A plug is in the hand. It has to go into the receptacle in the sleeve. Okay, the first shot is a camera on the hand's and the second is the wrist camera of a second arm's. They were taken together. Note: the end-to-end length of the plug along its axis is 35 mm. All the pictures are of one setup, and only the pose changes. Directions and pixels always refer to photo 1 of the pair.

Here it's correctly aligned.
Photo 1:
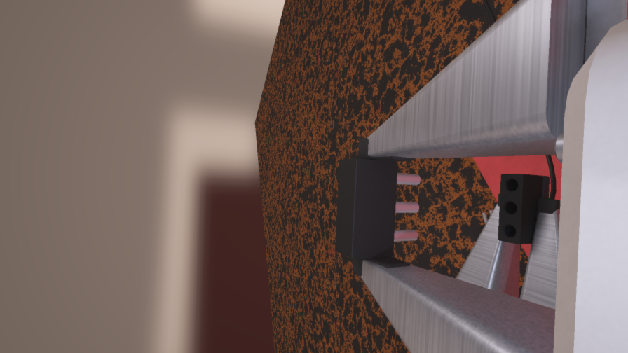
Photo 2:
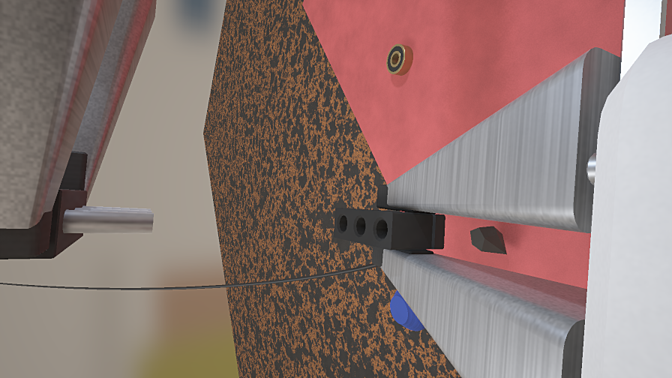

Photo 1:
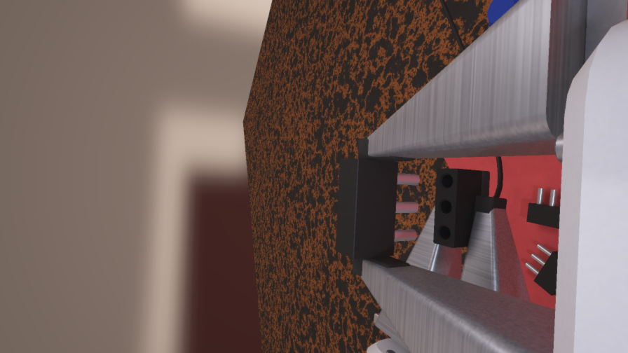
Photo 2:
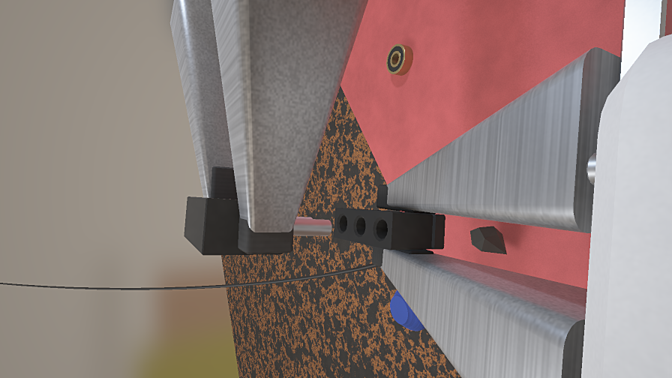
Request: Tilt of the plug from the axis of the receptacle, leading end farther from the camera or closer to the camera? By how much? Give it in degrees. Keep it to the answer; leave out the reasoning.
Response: 0 degrees

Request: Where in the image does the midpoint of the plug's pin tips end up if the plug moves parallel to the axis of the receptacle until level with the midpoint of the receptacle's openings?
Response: (445, 207)

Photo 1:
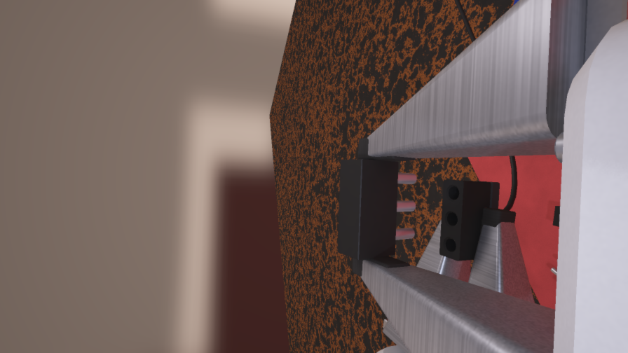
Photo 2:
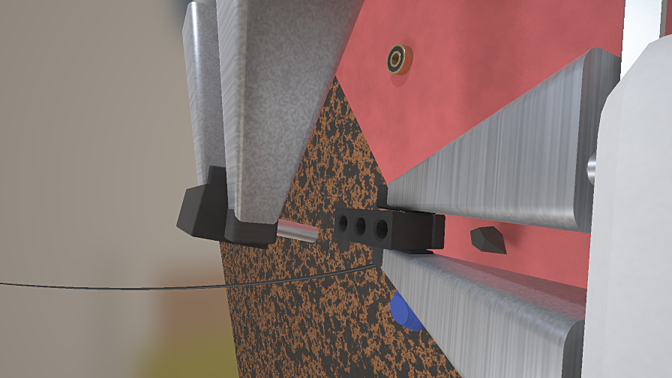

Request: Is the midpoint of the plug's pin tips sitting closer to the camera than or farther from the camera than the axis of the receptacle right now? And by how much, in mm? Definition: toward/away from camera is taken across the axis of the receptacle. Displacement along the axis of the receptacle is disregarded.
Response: 2.1 mm farther

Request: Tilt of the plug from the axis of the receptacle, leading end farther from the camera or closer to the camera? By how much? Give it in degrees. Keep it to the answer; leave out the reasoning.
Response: 10 degrees farther

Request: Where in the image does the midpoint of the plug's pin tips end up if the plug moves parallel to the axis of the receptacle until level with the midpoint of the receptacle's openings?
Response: (446, 205)

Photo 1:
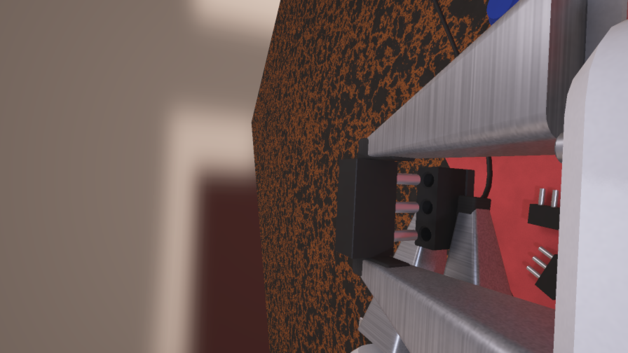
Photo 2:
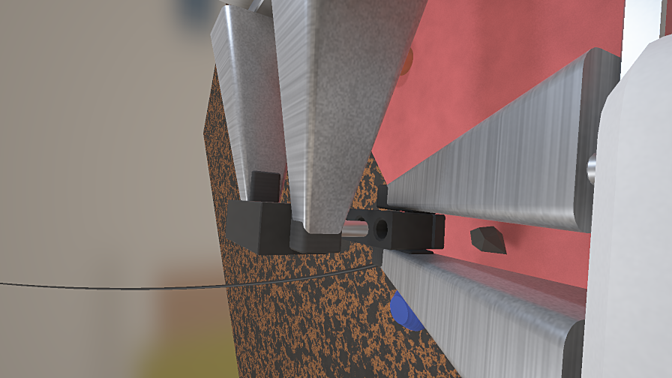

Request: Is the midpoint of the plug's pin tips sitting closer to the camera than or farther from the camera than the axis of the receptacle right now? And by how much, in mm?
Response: 0.0 mm

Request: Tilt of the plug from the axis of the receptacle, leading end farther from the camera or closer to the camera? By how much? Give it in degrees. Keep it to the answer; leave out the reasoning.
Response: 0 degrees

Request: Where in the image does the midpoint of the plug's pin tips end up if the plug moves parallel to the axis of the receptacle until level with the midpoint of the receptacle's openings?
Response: (426, 207)

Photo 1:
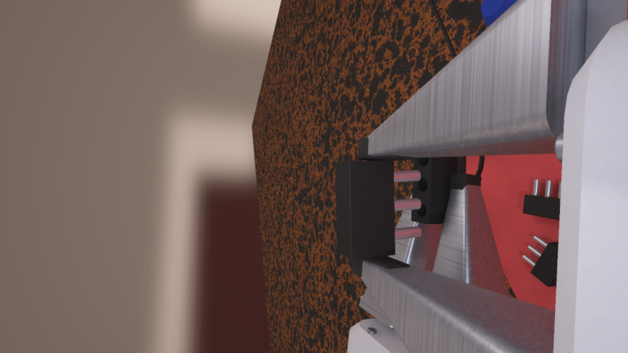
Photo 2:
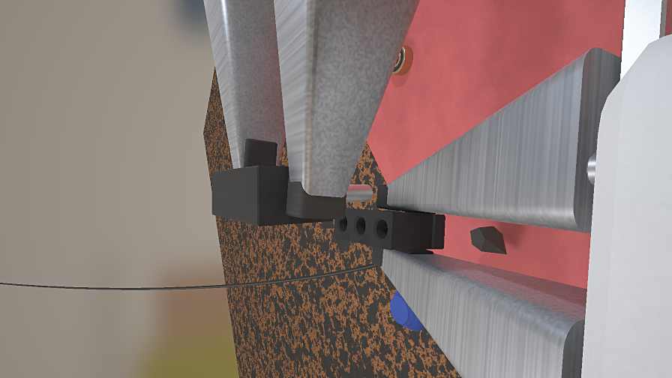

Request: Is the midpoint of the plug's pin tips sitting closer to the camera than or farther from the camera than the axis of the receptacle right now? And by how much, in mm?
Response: 10.7 mm closer

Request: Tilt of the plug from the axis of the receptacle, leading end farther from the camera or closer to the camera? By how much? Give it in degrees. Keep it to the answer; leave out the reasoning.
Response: 5 degrees closer

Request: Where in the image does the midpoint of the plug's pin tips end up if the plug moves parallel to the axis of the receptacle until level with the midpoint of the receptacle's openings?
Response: (438, 203)

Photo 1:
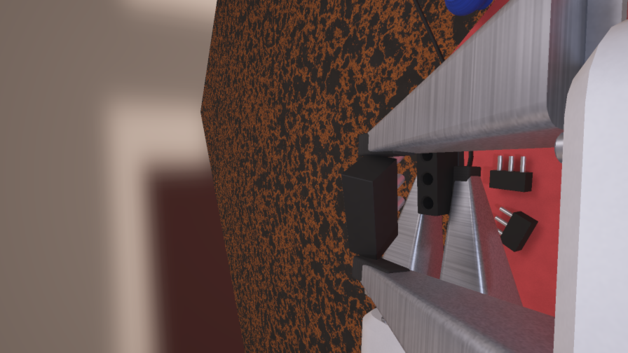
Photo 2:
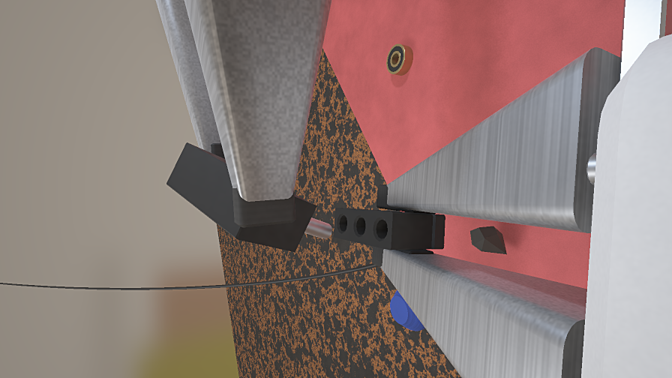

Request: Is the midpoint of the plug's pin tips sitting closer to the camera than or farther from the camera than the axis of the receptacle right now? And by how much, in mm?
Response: 2.6 mm closer

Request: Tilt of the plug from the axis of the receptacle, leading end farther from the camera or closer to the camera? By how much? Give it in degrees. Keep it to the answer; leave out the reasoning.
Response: 11 degrees farther

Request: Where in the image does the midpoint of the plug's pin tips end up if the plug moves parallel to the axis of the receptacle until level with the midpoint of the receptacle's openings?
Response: (430, 175)
